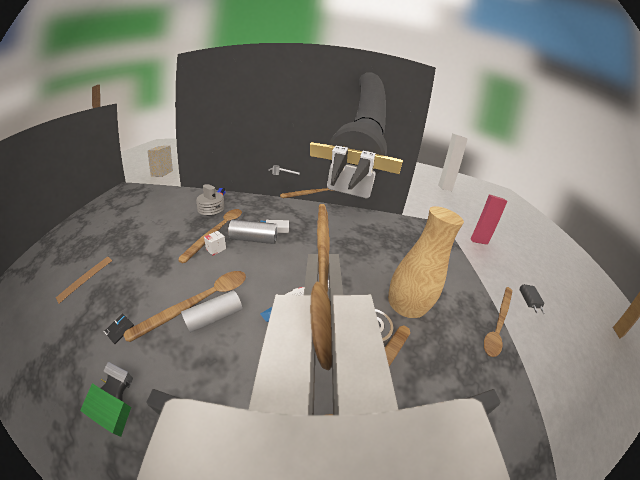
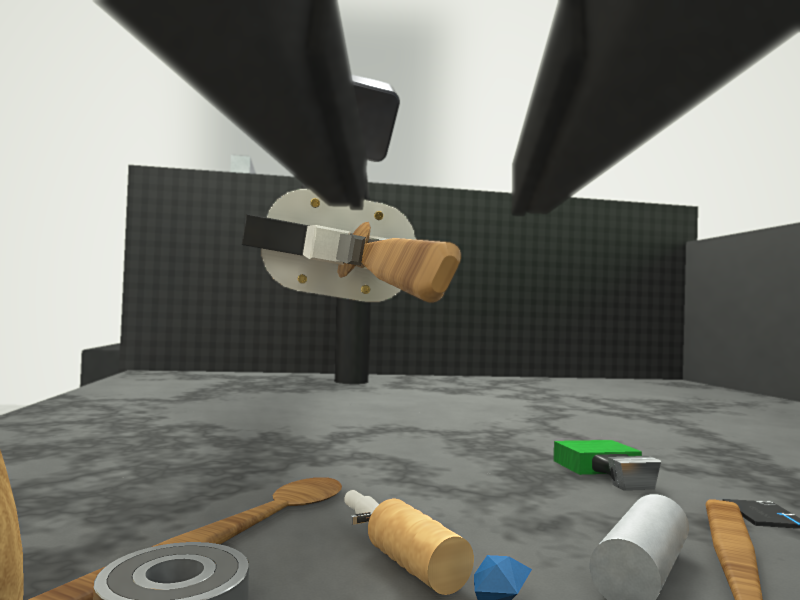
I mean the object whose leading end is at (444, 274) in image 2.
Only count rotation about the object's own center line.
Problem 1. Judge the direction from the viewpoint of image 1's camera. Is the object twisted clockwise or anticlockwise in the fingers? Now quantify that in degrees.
Anticlockwise, 16 degrees

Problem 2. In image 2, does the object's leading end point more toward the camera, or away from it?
Toward

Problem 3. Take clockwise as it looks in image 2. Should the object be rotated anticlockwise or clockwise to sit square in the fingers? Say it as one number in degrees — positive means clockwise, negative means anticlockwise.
-16
